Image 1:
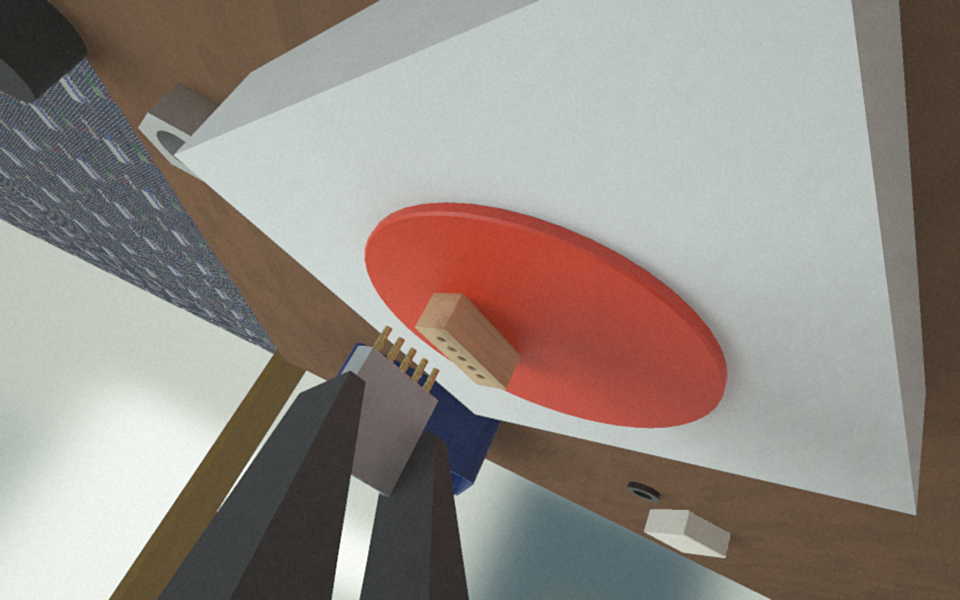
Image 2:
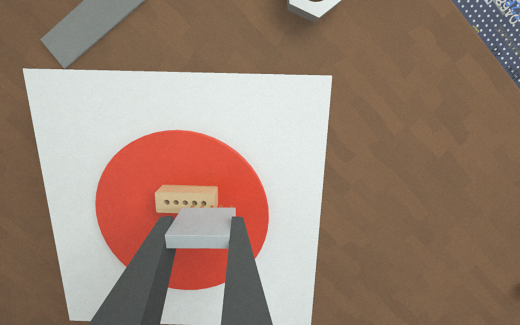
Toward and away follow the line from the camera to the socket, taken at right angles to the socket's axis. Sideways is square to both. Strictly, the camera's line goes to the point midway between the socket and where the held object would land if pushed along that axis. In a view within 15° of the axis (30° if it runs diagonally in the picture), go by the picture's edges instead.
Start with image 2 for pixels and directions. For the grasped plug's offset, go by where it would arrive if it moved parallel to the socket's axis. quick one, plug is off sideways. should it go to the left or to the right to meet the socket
to the left
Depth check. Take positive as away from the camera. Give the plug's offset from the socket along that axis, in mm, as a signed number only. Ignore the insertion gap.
-8.9
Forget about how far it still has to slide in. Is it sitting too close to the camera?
Yes
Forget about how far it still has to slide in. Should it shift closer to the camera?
No
